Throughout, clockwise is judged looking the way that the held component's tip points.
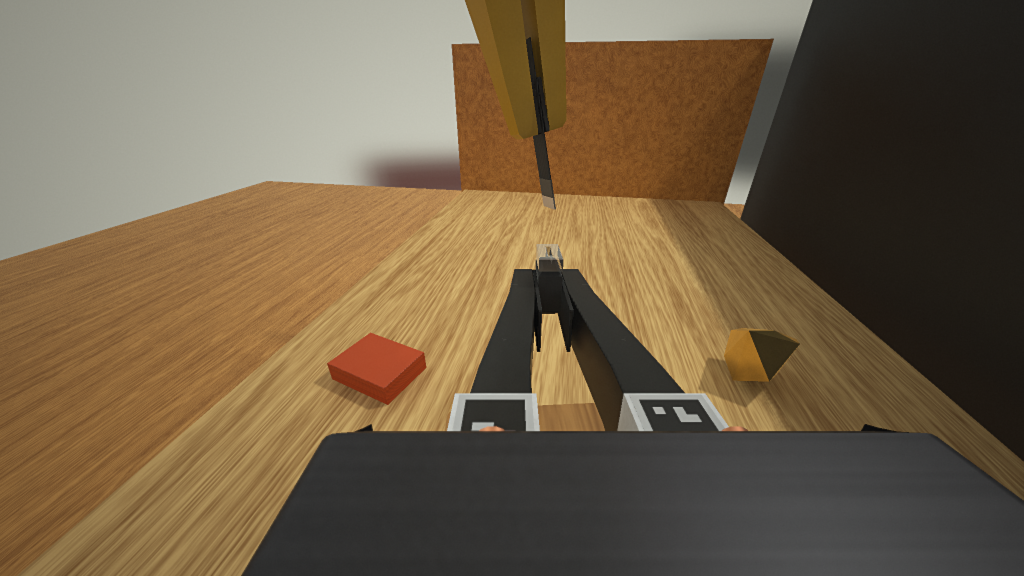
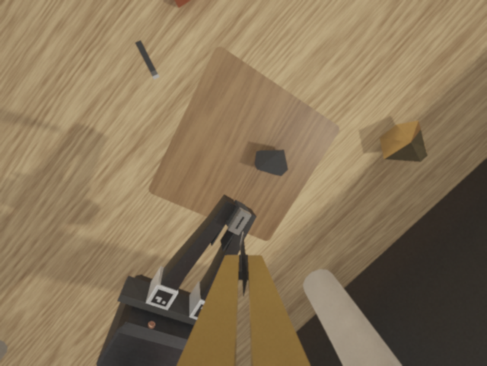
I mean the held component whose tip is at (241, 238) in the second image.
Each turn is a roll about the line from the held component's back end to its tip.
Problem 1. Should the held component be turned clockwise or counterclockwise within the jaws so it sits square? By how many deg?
11° counterclockwise
